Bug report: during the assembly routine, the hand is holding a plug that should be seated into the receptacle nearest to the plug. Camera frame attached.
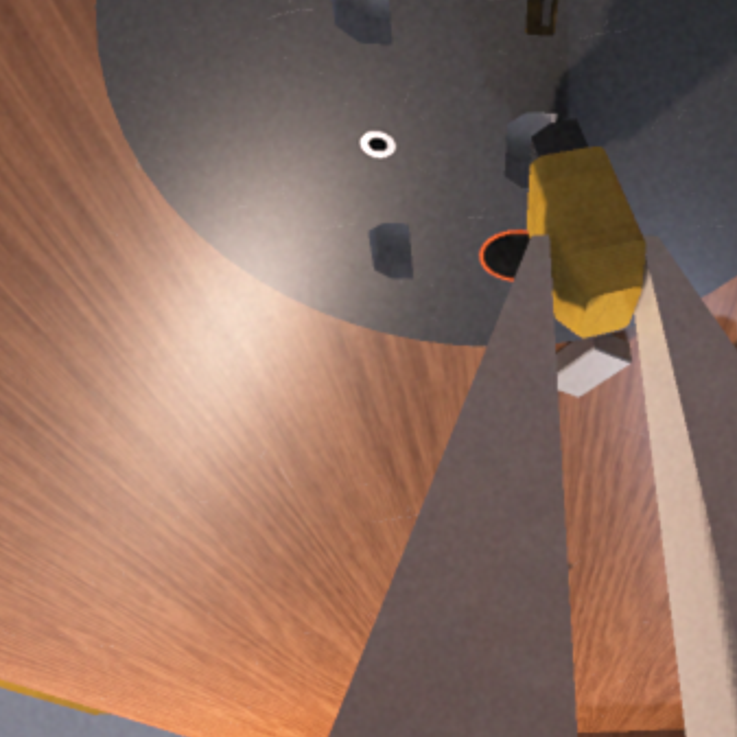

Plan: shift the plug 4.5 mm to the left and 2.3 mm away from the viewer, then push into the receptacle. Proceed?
Not yet. Tilt the plug's tail end 14° to the left and 10° toward the viewer, pivoting on its tip. Turn it 3° clockwise, as seen from its tail end. Then make that move, and guide it straight in.
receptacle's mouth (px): [528, 152]
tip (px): [550, 155]
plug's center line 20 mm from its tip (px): [580, 236]
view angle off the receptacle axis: 40°
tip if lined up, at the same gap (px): [529, 164]
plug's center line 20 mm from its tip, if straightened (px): [554, 228]
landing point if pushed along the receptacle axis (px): [550, 143]
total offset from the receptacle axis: 5.0 mm
